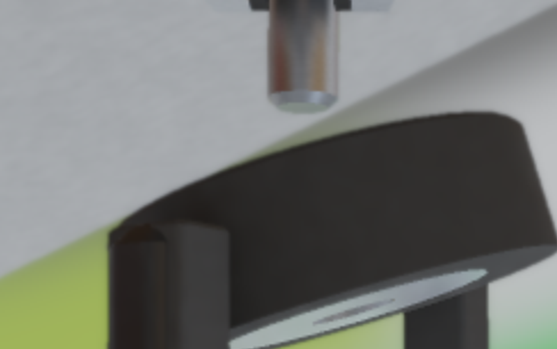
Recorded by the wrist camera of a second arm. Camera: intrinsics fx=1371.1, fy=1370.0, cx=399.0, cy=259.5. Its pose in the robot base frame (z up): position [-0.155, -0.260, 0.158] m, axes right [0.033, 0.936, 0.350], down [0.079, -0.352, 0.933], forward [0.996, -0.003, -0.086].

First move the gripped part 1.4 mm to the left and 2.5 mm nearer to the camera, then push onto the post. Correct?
Not yet. Swing the gripped part's rear end 17 degrees to the left, pivoting on its leading end. Then make that move, and slide it straight on.

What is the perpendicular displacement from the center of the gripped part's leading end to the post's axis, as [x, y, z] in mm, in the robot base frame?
[-2.6, -1.1, -0.5]

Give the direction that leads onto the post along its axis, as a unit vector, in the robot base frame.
[0.03, 0.35, -0.94]

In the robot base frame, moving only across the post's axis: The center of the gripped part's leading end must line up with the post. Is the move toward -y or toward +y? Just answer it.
-y

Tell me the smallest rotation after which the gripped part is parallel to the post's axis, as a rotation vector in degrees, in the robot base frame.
[17, 0, 0]
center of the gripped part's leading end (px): [315, 184]
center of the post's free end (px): [303, 108]
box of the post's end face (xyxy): [276, 102, 329, 114]
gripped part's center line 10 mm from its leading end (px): [342, 274]
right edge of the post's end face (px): [329, 108]
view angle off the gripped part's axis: 80 degrees
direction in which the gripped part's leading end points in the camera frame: [-0.29, -0.95, 0.11]
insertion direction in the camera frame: [0.00, -0.99, 0.11]
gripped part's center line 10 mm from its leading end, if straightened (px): [315, 278]
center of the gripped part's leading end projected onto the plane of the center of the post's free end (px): [316, 113]
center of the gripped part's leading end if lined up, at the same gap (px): [302, 180]
